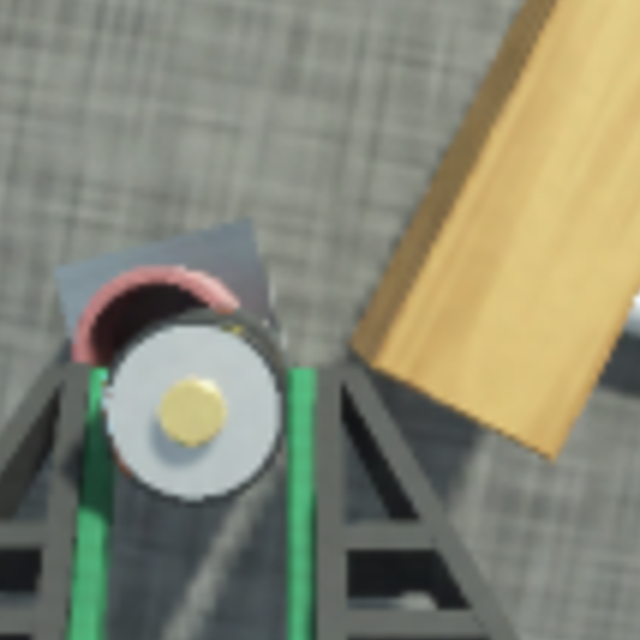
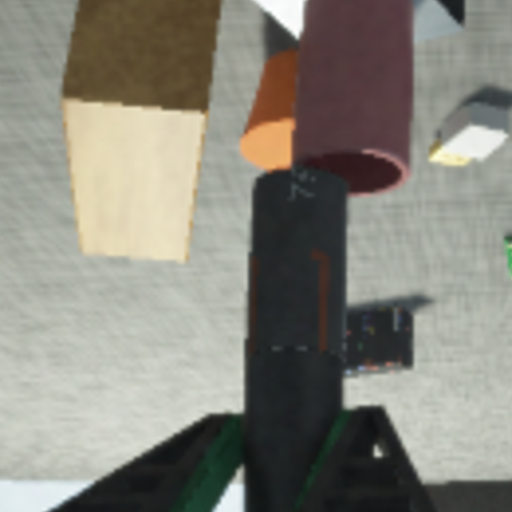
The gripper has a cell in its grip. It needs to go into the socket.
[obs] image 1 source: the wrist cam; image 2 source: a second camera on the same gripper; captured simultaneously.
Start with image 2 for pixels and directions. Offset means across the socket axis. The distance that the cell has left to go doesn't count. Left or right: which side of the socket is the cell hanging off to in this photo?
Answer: left
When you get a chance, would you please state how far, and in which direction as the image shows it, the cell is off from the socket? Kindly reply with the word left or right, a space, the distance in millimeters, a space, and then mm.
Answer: left 7.4 mm
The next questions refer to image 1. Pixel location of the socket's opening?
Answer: [156, 353]
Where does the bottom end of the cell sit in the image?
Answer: [222, 373]
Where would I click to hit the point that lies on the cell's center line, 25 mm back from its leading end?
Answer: [210, 389]
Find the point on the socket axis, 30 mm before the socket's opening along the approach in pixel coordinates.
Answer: [128, 369]
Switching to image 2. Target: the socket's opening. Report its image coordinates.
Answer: [350, 173]
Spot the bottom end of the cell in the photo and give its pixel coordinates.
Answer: [301, 184]
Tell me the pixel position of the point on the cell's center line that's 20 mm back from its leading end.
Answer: [295, 314]
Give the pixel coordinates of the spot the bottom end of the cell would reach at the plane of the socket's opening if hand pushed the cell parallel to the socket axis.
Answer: [301, 173]
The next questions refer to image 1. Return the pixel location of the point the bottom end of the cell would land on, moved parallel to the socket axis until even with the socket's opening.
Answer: [223, 372]
